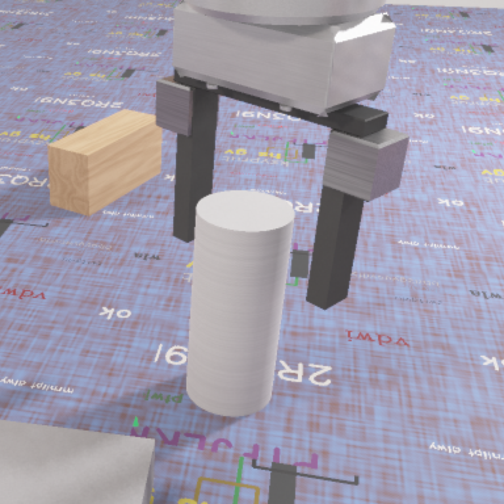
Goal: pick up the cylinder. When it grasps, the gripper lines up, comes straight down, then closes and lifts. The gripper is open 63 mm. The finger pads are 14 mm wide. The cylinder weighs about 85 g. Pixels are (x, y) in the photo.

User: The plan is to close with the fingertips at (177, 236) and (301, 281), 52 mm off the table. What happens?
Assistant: A finger catches its edge, and pushes it aside.
